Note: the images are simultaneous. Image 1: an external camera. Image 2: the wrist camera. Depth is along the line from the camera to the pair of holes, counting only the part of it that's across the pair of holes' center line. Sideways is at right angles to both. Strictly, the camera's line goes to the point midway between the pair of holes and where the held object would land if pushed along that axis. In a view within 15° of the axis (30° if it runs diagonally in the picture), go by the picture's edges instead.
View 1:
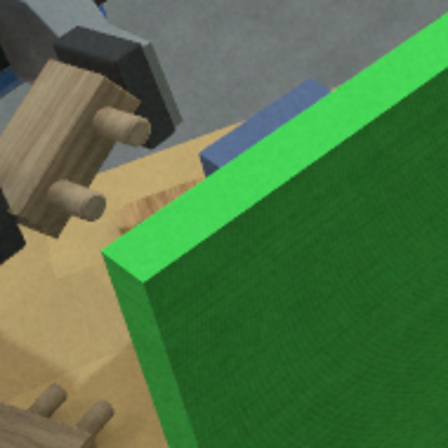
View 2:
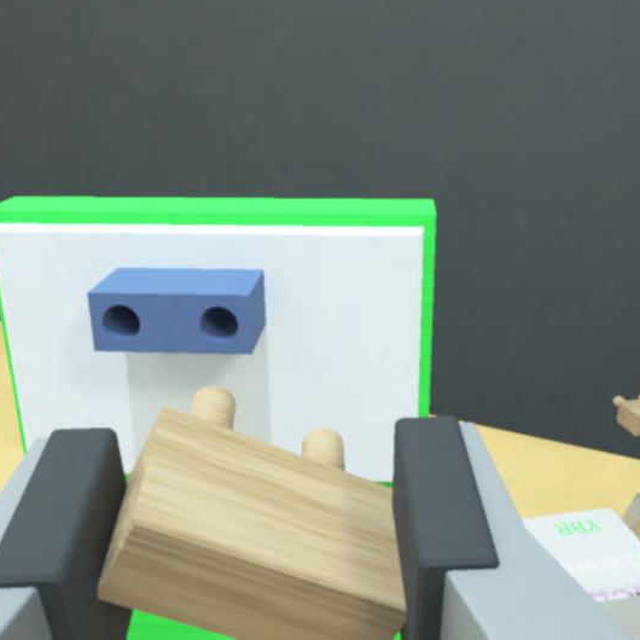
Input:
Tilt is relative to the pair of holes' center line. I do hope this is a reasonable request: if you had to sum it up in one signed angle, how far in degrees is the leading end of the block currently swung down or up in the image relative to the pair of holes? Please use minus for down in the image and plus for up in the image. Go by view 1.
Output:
+10°

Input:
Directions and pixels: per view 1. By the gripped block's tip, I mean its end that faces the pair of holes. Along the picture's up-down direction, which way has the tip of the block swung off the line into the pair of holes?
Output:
Upward

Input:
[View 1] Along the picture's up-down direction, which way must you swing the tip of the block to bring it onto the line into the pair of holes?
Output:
Downward

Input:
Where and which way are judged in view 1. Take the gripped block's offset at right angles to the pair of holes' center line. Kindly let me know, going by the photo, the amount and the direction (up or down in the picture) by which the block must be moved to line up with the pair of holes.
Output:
Up, 21.9 mm

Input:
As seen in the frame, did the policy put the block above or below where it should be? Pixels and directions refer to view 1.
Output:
Below

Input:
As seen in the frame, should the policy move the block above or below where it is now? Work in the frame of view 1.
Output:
Above

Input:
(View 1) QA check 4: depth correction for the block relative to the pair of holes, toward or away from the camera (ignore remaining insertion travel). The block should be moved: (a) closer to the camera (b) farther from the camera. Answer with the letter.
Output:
b

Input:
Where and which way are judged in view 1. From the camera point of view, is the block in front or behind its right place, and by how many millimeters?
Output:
In front, 4.5 mm

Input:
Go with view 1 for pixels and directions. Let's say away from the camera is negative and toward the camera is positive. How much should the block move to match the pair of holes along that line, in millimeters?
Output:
-4.5 mm
